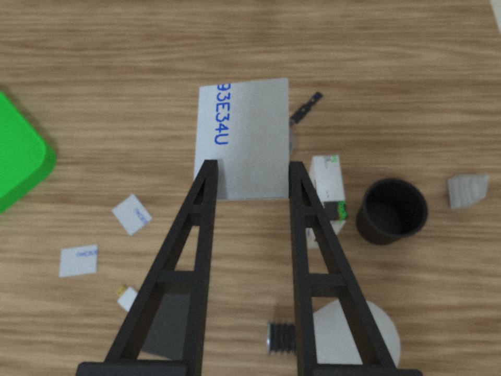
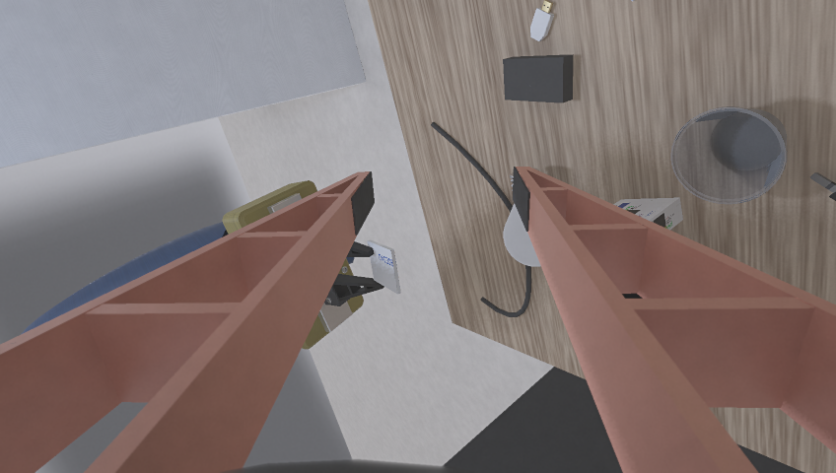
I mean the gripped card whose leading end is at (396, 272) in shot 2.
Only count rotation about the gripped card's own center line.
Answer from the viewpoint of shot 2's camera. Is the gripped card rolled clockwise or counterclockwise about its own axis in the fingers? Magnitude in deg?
Clockwise, 12°
